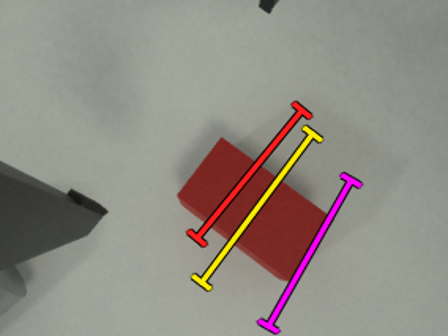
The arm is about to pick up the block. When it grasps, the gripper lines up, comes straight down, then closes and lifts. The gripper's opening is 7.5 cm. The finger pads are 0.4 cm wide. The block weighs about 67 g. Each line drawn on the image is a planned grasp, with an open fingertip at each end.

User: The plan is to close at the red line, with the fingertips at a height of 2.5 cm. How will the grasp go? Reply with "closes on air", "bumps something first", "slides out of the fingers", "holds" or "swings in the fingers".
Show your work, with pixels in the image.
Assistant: Open fingertips: [197, 238] and [302, 110]
Way in: clear.
The fingers overlap it by 1.7 cm from their tips.
Width at the pads: 3.1 cm
Once gripped, the pads press on it about 5° from head-on.
Weight: about 67 g
Center of mass: [251, 211], 1.1 cm horizontally from the middle of where it's gripped
The pads can hold that.
Answer: holds
